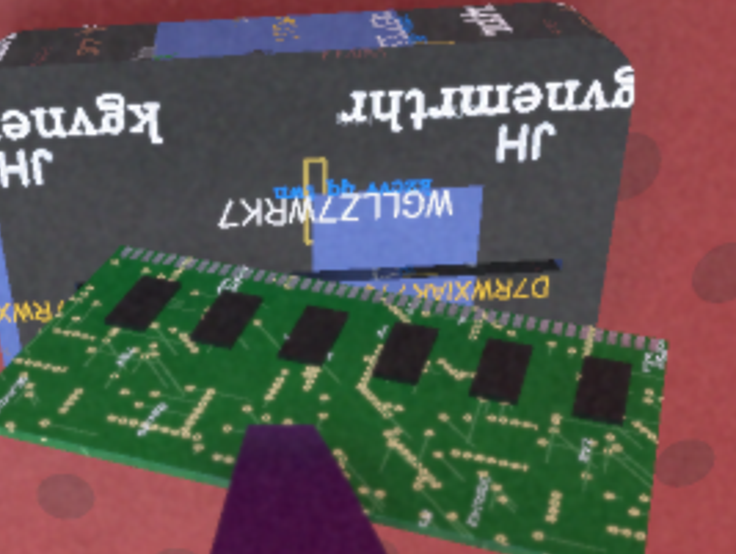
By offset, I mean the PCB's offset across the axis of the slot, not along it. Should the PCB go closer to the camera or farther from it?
Farther
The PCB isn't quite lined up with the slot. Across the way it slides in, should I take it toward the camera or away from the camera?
away
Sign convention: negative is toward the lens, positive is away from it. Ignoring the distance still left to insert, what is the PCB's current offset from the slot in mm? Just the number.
-8.0
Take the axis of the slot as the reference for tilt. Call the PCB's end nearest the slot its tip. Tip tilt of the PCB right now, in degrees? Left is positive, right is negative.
-21°
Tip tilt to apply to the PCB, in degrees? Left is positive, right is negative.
+21°
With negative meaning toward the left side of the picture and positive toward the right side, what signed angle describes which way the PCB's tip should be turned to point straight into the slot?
-21°
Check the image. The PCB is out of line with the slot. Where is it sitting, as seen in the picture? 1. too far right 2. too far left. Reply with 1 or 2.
1
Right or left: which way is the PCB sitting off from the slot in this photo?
right
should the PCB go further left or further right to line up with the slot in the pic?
further left
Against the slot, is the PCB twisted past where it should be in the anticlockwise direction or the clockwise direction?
clockwise
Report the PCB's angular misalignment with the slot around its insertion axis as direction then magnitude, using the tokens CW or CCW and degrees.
CW 3
